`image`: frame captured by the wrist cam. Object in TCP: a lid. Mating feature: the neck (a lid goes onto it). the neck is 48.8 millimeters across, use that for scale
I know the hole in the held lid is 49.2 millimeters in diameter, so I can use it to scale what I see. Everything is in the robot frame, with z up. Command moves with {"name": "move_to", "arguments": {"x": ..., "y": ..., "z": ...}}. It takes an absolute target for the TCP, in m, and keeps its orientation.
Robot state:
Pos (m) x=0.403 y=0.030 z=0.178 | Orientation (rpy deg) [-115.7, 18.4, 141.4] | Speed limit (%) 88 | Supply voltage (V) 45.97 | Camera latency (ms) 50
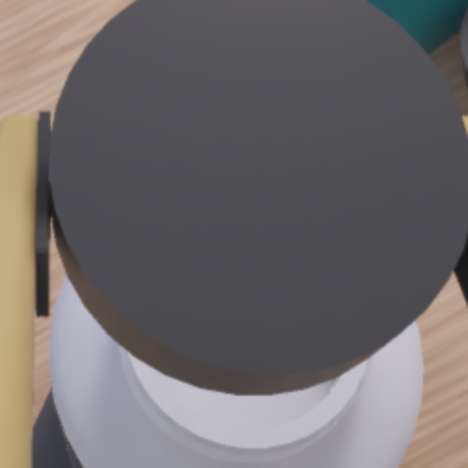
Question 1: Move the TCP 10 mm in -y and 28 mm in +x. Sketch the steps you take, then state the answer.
Now at x=0.403 y=0.030 z=0.178
Move by x=0.028 y=-0.010 z=0.000
x: 0.403 + 0.028 = 0.431
y: 0.030 - 0.010 = 0.020
z: 0.178 + 0.000 = 0.178
So: {"name": "move_to", "arguments": {"x": 0.431, "y": 0.020, "z": 0.178}}
